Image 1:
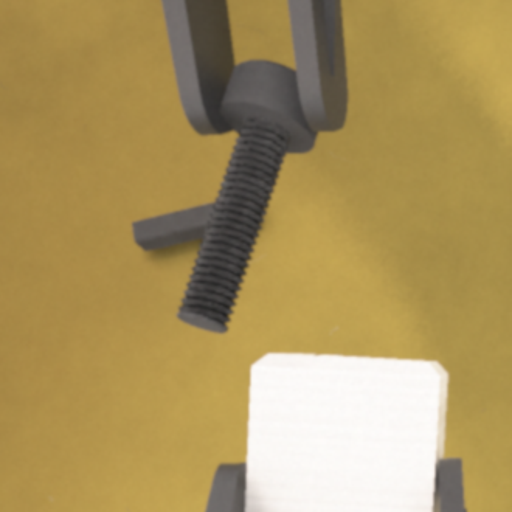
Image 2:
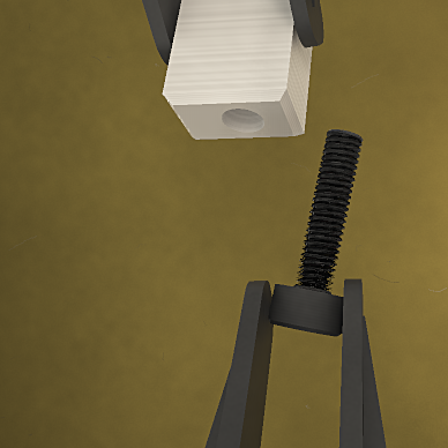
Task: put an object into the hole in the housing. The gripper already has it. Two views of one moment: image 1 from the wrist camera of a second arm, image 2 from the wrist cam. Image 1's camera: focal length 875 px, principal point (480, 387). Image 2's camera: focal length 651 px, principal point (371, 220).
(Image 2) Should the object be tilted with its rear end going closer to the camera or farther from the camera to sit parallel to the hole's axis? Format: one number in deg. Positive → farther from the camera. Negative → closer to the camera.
-17
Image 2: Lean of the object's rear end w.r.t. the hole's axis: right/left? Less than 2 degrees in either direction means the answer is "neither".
left
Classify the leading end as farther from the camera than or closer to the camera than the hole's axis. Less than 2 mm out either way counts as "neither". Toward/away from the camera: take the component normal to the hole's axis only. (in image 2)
closer
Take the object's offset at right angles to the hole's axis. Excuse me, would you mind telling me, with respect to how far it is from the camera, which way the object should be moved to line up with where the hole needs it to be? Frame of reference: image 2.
Farther from the camera
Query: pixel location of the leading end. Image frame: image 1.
(201, 324)
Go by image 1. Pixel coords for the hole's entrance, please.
(344, 357)
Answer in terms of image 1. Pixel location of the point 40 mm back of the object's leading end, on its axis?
(280, 90)
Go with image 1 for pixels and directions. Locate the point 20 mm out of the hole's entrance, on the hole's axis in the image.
(351, 221)
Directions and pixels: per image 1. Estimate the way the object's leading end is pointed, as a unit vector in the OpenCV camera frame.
[-0.25, 0.95, -0.20]
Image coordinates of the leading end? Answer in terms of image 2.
(345, 135)
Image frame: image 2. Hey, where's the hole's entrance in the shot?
(243, 120)
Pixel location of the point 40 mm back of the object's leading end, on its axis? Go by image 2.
(305, 325)
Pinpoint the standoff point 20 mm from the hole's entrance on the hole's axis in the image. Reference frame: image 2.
(231, 204)
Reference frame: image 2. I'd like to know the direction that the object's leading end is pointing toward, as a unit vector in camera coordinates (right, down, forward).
[0.19, -0.97, 0.15]
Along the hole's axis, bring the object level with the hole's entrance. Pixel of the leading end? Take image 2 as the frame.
(346, 120)
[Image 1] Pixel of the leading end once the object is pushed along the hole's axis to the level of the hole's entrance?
(200, 348)
